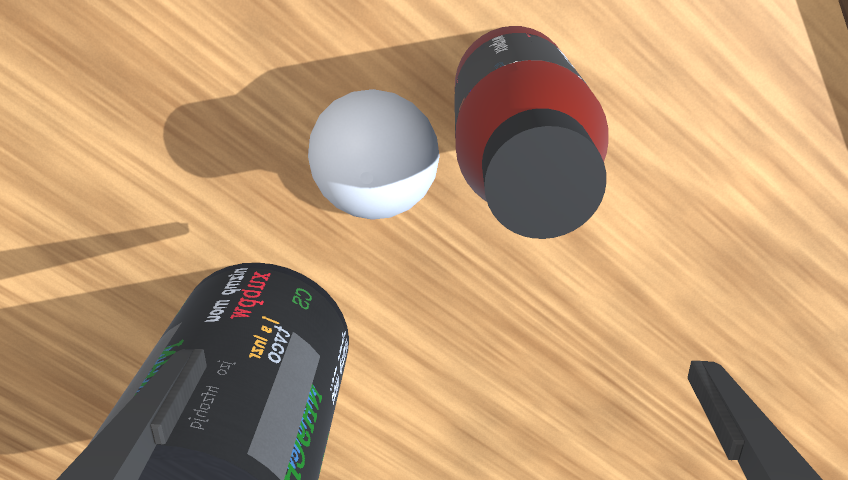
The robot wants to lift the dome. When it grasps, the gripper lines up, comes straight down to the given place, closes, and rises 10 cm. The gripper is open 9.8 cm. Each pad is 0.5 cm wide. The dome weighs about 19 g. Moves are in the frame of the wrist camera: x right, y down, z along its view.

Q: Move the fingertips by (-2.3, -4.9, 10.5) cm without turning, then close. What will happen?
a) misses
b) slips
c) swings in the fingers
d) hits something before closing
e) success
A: b

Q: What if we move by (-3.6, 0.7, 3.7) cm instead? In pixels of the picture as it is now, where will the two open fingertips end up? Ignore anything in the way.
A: (117, 358) and (492, 367)

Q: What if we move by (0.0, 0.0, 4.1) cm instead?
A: (256, 328) and (626, 336)

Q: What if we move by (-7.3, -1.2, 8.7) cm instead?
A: (75, 276) and (364, 281)

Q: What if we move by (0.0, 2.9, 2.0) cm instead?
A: (233, 465) and (654, 478)

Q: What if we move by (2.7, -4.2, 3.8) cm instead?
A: (355, 173) and (732, 178)

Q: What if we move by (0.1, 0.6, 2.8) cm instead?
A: (245, 359) and (645, 368)
